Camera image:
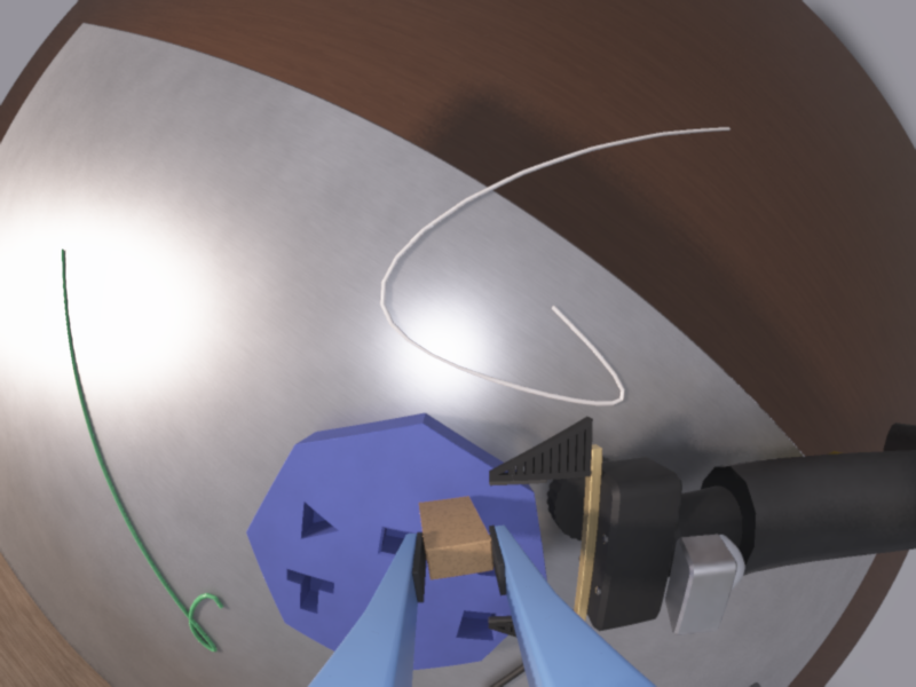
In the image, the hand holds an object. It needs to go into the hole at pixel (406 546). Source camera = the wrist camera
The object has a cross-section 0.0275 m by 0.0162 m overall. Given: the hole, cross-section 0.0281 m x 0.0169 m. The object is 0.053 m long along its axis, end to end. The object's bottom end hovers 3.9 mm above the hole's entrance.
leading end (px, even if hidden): (445, 512)
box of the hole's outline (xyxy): [380, 528, 433, 562]
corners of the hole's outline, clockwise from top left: (384, 528), (433, 538), (428, 562), (380, 552)
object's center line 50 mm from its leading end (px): (459, 558)
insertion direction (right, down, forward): [-0.05, 0.03, 1.00]
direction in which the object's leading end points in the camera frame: [-0.15, 0.03, 0.99]
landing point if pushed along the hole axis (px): (445, 509)
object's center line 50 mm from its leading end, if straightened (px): (446, 558)
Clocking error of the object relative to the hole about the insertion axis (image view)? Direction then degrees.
CCW 16.6 deg
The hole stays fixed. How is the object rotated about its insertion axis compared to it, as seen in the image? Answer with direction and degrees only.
counterclockwise 16.6 degrees
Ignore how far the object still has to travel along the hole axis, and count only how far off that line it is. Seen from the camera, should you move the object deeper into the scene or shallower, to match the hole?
Deeper
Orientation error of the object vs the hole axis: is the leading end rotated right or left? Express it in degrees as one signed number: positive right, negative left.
-6.2
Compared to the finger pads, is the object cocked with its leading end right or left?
left
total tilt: 6.3°
